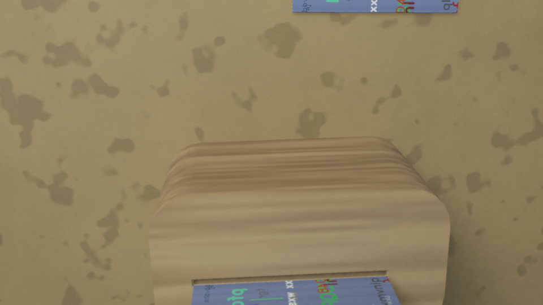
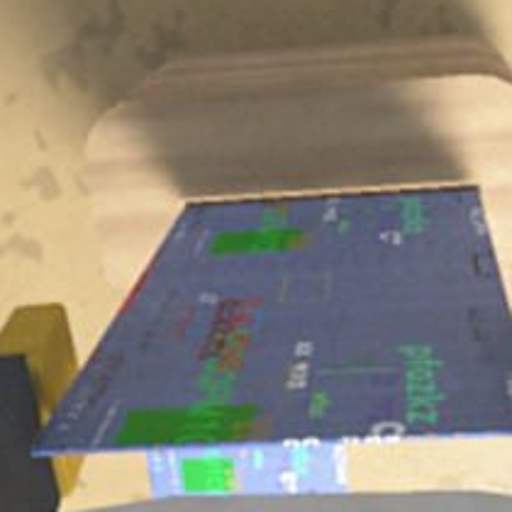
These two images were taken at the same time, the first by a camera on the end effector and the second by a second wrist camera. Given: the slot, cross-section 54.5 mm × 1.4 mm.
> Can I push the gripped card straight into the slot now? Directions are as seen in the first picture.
Yes. It's lined up and straight, so push it straight in.
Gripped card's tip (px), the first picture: (291, 281)
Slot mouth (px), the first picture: (291, 278)
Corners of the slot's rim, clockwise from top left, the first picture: (197, 281), (384, 272), (383, 276), (197, 285)
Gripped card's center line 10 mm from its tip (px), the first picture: (294, 301)
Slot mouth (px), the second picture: (329, 197)
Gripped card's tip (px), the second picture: (330, 200)
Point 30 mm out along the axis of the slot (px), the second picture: (317, 253)
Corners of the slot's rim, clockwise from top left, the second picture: (187, 202), (473, 184), (473, 192), (188, 209)
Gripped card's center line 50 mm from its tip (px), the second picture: (308, 308)
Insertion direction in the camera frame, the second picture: [0.05, -0.47, 0.88]
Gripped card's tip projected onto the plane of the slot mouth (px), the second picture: (330, 197)
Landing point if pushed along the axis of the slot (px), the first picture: (290, 278)
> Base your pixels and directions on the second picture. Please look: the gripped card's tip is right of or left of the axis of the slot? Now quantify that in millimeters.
Right, 0.2 mm
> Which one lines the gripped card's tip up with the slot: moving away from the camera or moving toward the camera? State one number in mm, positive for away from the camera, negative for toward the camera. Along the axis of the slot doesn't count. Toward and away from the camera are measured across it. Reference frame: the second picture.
0.0
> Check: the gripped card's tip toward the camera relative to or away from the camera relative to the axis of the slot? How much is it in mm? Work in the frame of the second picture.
0.0 mm
